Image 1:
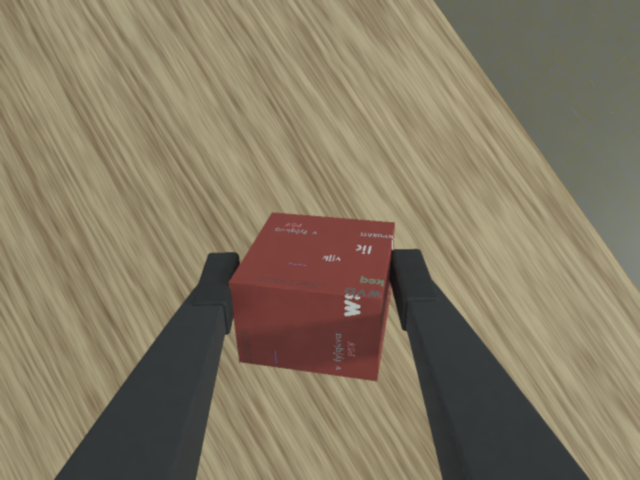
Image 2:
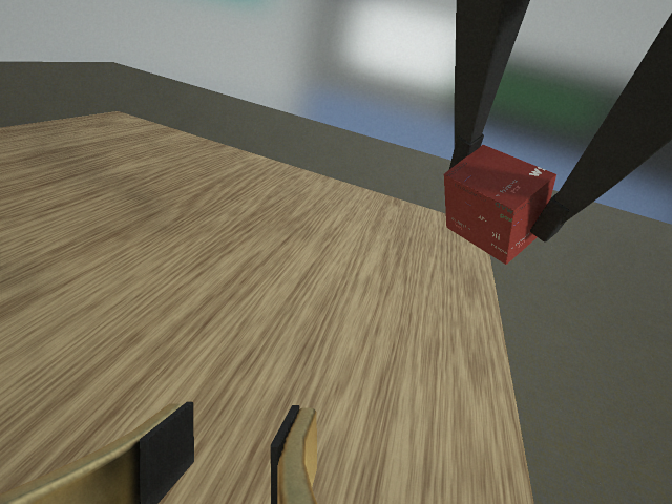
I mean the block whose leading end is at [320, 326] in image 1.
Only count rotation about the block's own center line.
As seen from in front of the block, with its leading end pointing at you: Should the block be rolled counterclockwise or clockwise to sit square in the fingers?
Clockwise

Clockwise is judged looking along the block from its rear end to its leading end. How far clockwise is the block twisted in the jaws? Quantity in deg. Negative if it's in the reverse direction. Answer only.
+13

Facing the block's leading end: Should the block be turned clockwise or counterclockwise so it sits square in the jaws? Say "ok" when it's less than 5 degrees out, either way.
Clockwise
